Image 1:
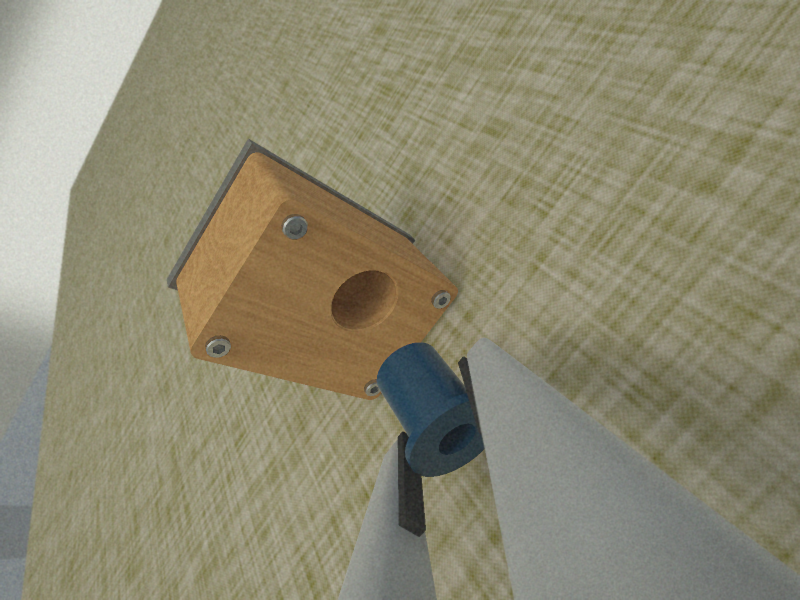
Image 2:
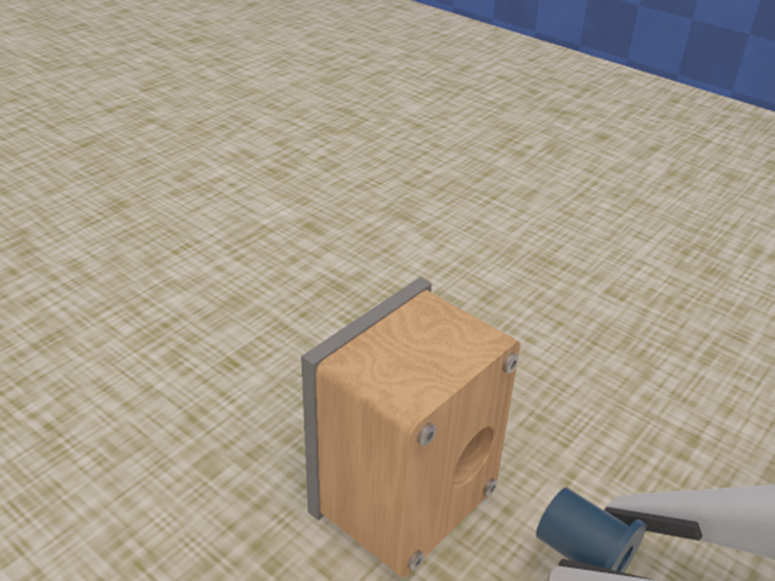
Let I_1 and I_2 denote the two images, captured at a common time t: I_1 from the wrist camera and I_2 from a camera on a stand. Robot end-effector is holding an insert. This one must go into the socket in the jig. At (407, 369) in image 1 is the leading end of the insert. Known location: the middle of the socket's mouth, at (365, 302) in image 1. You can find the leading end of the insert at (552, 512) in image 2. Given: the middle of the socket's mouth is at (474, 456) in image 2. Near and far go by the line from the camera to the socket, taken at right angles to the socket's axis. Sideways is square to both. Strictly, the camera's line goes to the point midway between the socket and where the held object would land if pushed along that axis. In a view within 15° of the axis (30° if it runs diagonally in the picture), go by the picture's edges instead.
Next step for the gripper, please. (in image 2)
It's lined up and straight, so guide it straight in.
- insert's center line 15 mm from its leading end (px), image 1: (439, 414)
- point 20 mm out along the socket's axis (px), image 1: (396, 345)
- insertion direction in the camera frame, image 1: [-0.43, -0.54, 0.72]
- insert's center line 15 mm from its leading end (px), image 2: (600, 544)
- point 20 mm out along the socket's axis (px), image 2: (531, 494)
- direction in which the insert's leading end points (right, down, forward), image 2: [-0.75, -0.42, 0.51]
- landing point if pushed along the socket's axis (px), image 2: (471, 459)
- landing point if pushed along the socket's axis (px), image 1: (362, 305)
